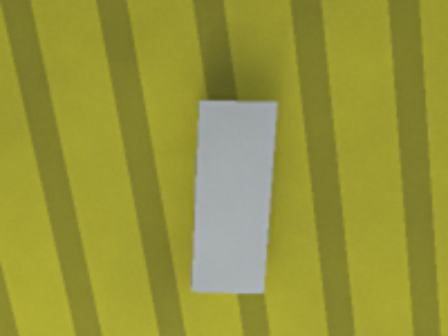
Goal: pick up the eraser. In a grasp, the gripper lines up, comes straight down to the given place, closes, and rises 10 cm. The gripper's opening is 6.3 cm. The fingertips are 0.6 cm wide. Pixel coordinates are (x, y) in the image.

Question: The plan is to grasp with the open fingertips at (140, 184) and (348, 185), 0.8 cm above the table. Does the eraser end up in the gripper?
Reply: Yes.
